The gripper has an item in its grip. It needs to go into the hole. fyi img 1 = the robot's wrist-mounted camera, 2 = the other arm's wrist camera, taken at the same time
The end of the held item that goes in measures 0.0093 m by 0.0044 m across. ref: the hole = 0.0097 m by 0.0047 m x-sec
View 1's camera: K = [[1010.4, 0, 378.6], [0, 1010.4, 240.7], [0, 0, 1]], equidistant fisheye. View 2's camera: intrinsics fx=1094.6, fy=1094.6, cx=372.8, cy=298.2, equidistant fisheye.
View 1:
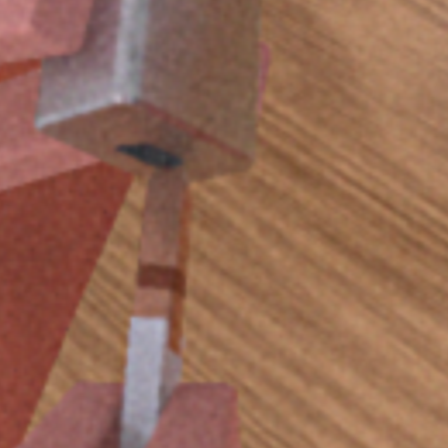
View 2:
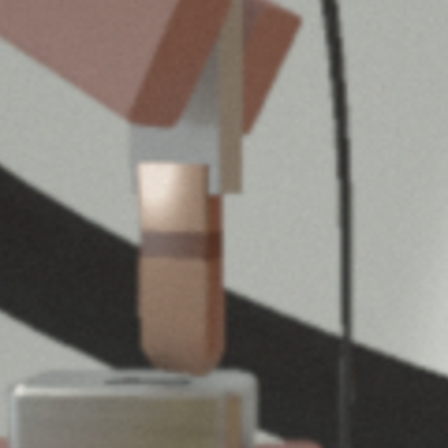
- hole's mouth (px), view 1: [152, 156]
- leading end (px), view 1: [173, 174]
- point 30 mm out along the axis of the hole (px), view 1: [139, 411]
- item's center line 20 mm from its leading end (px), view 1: [157, 339]
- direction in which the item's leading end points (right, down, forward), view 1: [0.05, -0.97, 0.25]
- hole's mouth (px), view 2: [149, 381]
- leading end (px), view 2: [187, 372]
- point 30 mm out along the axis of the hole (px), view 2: [149, 95]
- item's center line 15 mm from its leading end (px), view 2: [185, 228]
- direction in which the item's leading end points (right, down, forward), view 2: [-0.01, 0.99, 0.13]
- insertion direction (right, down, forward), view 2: [0.00, 1.00, 0.06]
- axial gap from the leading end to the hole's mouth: 1.0 mm
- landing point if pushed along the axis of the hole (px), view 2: [187, 381]
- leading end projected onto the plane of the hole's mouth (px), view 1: [174, 166]
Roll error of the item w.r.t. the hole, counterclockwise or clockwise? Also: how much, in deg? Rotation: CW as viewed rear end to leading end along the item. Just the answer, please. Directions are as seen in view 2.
29° clockwise
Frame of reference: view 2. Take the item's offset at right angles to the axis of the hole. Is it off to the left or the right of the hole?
right
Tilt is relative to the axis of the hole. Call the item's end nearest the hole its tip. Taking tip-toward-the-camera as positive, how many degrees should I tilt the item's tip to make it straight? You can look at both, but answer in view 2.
4 degrees
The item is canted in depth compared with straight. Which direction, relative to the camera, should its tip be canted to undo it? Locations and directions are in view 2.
Toward the camera
